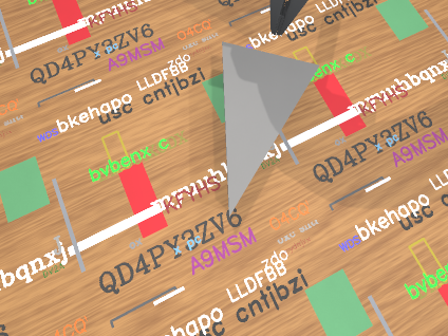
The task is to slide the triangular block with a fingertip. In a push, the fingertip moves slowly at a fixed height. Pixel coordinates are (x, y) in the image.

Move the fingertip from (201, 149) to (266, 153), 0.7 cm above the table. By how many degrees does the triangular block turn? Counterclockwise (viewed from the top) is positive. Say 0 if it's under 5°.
43
